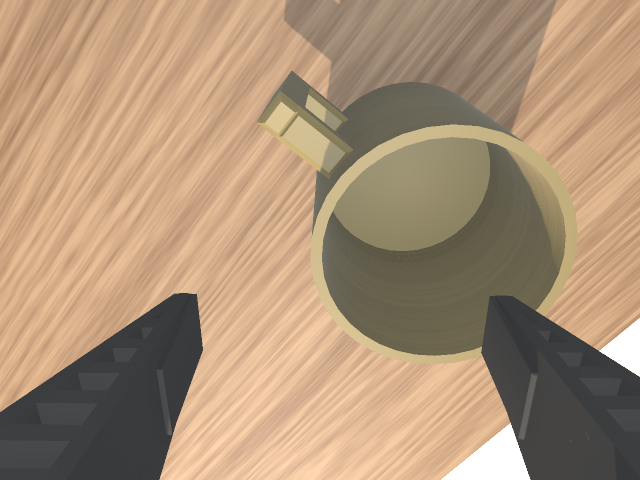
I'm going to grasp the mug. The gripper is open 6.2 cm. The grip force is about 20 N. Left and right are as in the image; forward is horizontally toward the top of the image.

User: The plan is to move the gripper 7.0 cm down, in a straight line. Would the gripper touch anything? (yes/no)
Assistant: no

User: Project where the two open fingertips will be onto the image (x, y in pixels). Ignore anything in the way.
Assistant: [246, 208] and [429, 209]

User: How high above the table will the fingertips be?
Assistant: 6.2 cm

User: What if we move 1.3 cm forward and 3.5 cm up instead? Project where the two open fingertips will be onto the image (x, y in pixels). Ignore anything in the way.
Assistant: [139, 376] and [560, 381]

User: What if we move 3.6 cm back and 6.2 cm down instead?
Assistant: [248, 313] and [424, 314]

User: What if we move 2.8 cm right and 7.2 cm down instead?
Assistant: [329, 206] and [510, 207]

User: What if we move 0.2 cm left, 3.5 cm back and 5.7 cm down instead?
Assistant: [240, 316] and [420, 317]

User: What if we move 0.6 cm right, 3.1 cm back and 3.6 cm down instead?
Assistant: [254, 344] and [459, 346]

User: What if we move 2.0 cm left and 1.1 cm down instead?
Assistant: [126, 295] and [385, 297]
